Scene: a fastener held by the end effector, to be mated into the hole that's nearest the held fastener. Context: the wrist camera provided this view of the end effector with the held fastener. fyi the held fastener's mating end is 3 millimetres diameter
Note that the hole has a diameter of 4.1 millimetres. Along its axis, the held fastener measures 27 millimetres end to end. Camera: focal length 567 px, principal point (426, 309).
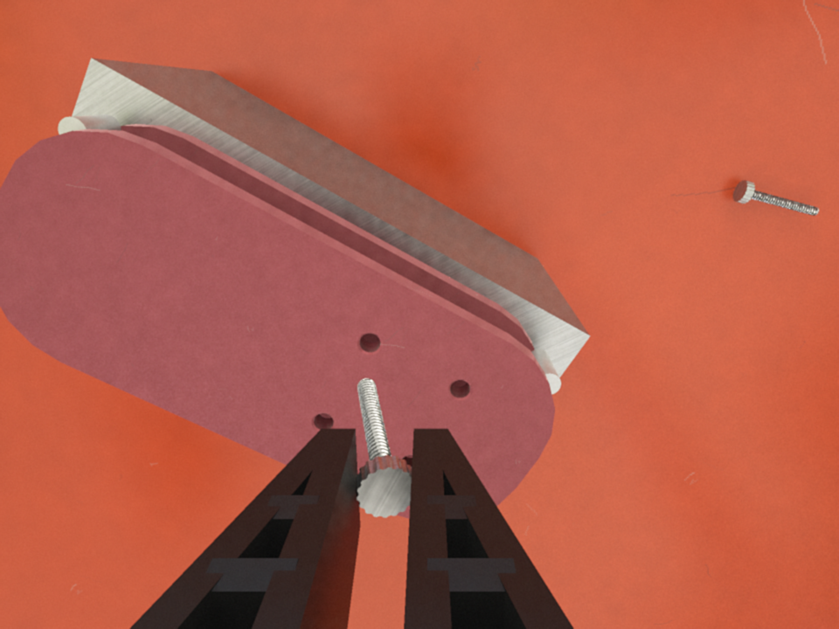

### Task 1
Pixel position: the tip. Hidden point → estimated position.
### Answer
(366, 385)
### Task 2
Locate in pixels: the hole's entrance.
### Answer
(369, 343)
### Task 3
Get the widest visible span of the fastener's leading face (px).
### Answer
18 px
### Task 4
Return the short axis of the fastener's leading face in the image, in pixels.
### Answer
16 px
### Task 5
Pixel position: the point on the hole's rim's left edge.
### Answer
(359, 341)
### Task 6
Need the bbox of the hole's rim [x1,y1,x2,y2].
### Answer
[359, 334, 380, 353]
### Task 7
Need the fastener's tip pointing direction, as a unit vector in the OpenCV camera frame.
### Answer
[-0.19, -0.35, 0.92]
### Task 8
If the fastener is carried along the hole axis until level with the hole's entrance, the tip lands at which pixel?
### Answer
(375, 341)
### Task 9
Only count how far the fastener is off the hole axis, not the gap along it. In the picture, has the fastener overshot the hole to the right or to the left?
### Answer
It has overshot to the right.
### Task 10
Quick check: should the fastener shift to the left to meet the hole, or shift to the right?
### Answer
It should shift to the left.
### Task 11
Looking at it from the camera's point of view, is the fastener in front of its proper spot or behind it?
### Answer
front
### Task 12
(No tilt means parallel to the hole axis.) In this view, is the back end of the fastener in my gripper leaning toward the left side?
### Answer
No
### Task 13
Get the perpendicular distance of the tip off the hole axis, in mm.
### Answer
1 mm
